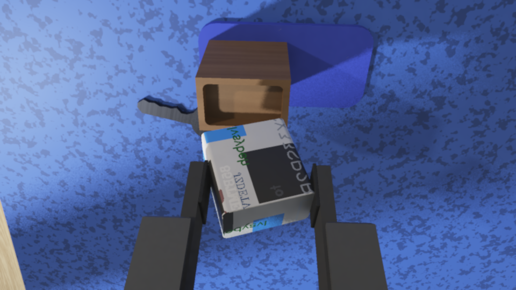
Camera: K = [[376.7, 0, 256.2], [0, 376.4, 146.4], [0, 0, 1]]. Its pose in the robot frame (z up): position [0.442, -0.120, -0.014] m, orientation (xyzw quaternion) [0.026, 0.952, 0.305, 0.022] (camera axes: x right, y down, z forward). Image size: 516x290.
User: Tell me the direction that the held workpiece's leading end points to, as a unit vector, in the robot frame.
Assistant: [0.28, -0.31, -0.91]
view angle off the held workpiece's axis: 53°
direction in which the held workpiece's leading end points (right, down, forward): [-0.28, -0.77, 0.57]
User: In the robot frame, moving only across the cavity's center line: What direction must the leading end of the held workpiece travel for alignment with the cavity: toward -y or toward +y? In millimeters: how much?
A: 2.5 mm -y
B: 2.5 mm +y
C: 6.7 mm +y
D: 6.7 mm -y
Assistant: D
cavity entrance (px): (243, 106)
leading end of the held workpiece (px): (242, 140)
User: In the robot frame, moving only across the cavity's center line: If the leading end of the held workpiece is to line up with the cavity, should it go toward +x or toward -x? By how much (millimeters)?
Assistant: 0.2 mm +x
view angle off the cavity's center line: 30°
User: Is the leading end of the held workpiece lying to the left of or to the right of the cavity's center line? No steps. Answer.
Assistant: right
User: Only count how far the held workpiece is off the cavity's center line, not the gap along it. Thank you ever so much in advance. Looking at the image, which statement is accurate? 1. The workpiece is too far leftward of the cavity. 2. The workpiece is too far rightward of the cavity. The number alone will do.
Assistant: 2
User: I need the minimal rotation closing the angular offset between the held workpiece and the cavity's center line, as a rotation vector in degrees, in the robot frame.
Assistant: [18, 17, 0]
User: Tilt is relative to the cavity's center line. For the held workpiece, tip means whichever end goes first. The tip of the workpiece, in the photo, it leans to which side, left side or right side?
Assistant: left
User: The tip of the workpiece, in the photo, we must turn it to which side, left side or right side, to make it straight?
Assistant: right
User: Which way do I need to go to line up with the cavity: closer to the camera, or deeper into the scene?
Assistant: Closer to the camera.
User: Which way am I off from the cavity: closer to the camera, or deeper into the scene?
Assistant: Deeper into the scene.
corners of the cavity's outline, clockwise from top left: (202, 83), (283, 86), (281, 127), (205, 125)
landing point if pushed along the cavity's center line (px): (244, 120)
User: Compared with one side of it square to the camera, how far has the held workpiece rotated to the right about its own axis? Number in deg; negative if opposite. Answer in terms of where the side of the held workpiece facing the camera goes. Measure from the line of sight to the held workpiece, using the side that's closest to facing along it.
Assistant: +13
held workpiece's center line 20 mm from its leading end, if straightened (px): (239, 172)
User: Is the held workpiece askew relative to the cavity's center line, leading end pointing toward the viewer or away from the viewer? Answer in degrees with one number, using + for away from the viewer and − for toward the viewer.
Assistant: -16
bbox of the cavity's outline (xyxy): [202, 83, 283, 127]
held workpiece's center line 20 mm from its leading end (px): (257, 182)
